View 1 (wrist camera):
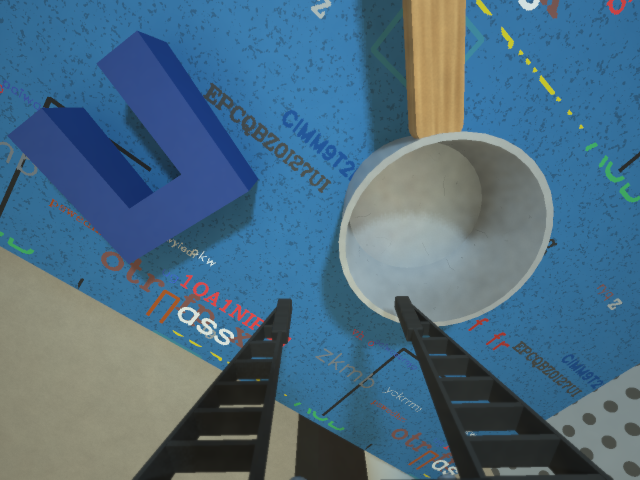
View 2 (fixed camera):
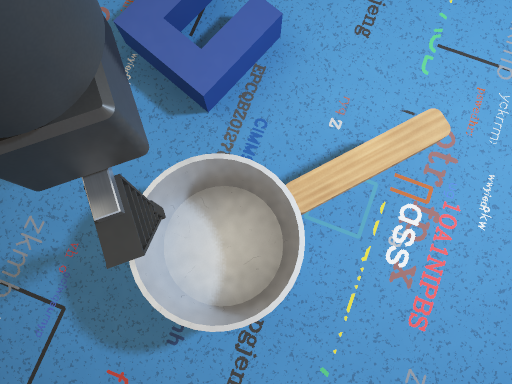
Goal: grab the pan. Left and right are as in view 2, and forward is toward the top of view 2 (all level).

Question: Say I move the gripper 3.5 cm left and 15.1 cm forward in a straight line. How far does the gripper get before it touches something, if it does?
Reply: All the way
